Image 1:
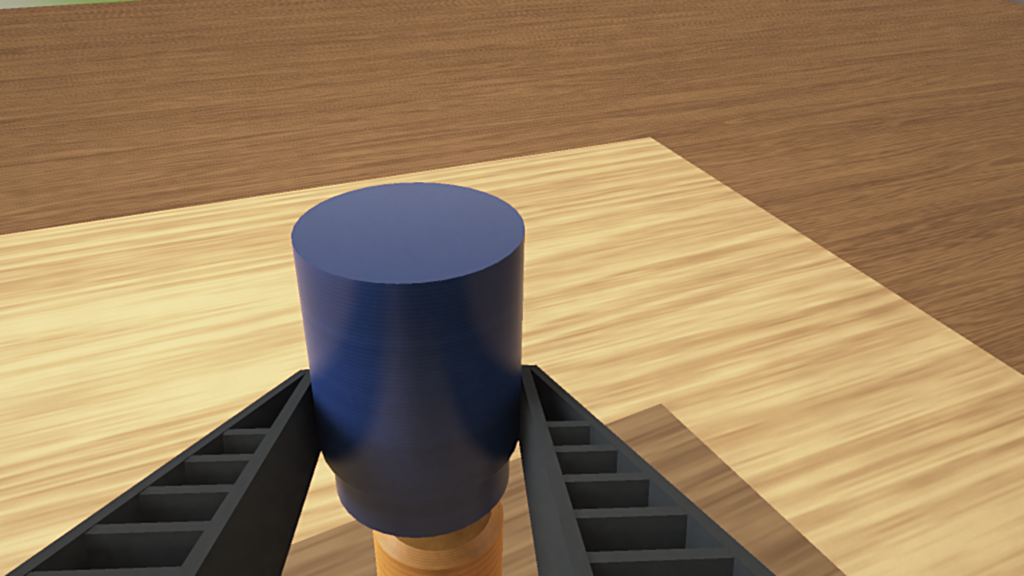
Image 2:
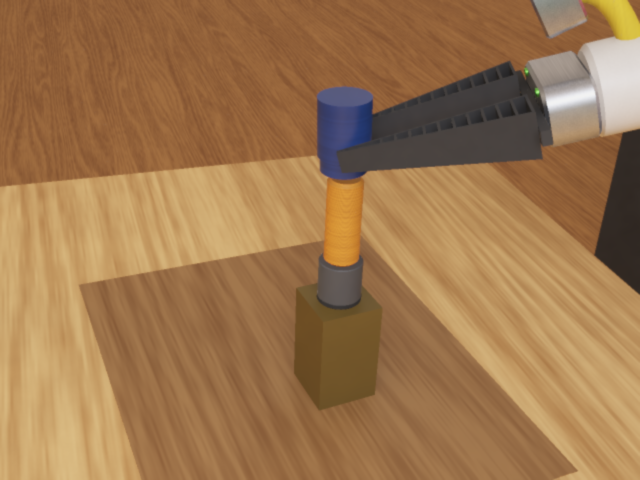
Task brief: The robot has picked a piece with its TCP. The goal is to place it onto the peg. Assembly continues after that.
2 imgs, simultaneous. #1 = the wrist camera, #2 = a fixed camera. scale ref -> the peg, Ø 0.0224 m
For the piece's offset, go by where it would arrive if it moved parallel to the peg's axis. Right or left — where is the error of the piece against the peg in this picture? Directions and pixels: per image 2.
Left
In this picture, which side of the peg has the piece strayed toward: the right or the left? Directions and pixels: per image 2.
It has strayed toward the left.
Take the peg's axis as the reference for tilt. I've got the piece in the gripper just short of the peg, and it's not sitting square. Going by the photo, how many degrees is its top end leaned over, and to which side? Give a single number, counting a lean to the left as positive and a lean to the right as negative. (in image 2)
2°
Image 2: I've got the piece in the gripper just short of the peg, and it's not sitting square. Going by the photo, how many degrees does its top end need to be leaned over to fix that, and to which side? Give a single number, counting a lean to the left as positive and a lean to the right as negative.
-2°
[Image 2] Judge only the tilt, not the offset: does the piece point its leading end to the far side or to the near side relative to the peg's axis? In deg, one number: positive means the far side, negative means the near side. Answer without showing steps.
0
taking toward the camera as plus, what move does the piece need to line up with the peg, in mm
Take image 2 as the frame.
-2.3 mm
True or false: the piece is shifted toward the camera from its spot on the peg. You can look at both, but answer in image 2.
True
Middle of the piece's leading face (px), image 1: (423, 472)
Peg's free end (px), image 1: (438, 507)
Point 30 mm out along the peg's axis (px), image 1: (432, 366)
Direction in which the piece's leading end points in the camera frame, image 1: [-0.01, 0.87, 0.50]
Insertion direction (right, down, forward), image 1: [-0.02, 0.85, 0.53]
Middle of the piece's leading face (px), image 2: (343, 169)
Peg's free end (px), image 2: (345, 177)
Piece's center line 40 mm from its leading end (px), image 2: (344, 105)
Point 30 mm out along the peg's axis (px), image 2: (348, 131)
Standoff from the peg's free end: 6.5 mm
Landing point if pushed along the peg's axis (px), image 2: (343, 179)
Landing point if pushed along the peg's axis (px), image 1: (424, 500)
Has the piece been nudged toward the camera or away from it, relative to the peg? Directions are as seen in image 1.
Away from it
